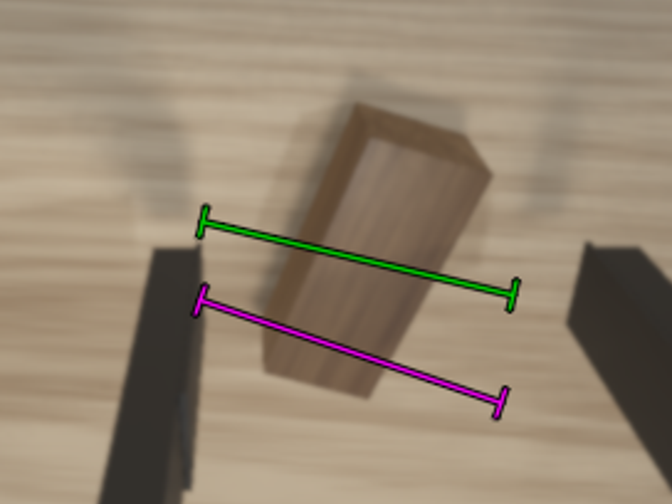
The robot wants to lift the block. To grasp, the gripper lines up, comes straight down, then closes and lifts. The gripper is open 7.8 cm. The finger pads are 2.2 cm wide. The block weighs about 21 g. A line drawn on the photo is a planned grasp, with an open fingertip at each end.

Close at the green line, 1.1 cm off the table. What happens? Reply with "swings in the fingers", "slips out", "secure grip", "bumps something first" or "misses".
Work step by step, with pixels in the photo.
Open fingertips: (202, 221) and (513, 295)
Way in: clear.
The fingers overlap it by 0.8 cm from their tips.
Width at the pads: 2.8 cm
Once gripped, the pads press on it head-on.
Weight: about 21 g
Center of mass: (362, 256), 0.0 cm horizontally from the middle of where it's gripped
The pads can hold that.
Answer: secure grip
